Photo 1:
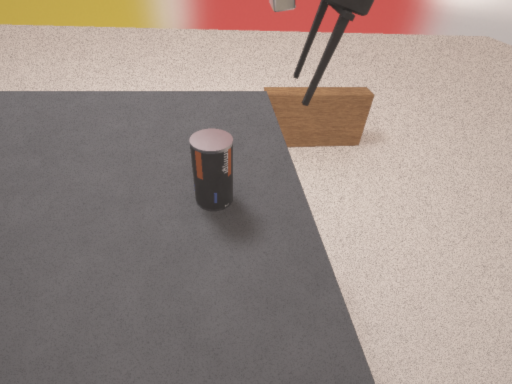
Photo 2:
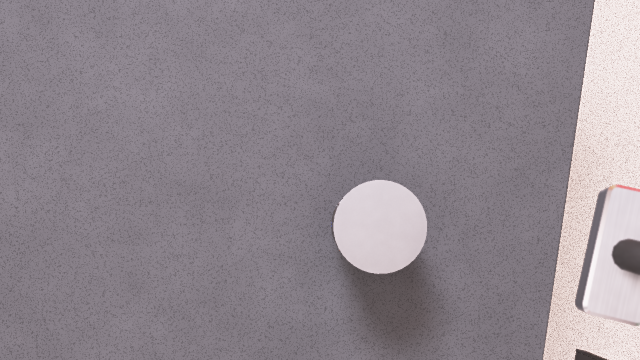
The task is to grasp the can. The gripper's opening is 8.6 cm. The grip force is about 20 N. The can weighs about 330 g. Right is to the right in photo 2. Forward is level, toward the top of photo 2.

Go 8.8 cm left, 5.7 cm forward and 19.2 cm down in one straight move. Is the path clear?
No.
